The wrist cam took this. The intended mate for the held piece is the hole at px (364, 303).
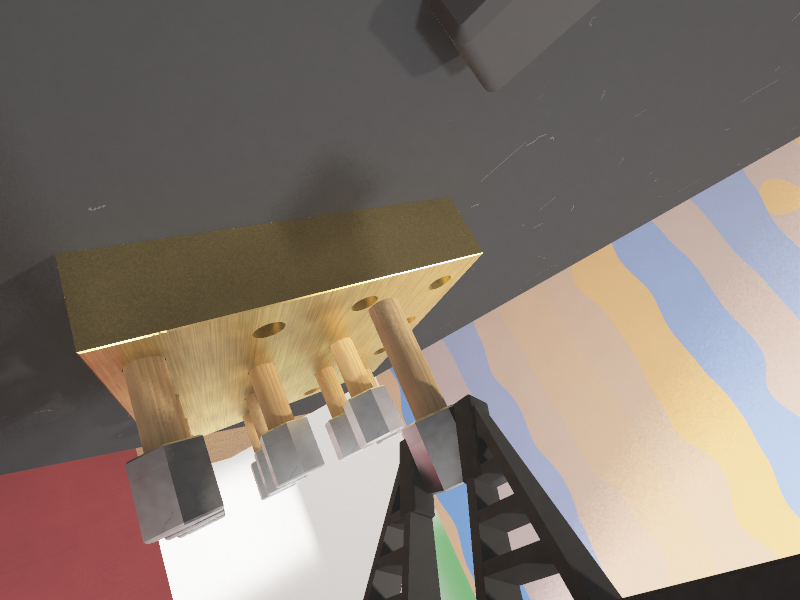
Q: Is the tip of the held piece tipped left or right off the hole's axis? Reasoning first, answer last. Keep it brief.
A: Tip at (383, 305)
50 mm back along its center line: (456, 468)
If it were straight, that would be at (460, 465)
The difference has a component of 5.5 px left
At about 3.76 px/mm, that's 5.5 / 3.76 = 1.5 mm
Its back end leans asin(1.5 / 50) = 2° that way, so its tip points right
Answer: Right
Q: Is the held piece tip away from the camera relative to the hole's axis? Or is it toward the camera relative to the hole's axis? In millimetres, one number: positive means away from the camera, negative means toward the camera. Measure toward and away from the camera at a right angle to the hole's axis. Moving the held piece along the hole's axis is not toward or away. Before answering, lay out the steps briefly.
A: Tip at (383, 305), hole at (364, 303)
Gap along the axis ≈ 8.3 mm
Pushed straight in, it lands at (371, 283)
Its miss has a component of 15.4 px toward the camera
Scale that way ≈ 1.08 px/mm
Offset = 15.4 / 1.08 = 14.3 mm
Answer: -14.3
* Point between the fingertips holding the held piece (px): (441, 423)
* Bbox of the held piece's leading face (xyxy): [368, 297, 397, 313]
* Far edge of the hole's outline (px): (366, 307)
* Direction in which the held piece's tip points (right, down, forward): [-0.40, -0.86, 0.33]
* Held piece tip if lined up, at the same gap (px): (374, 324)
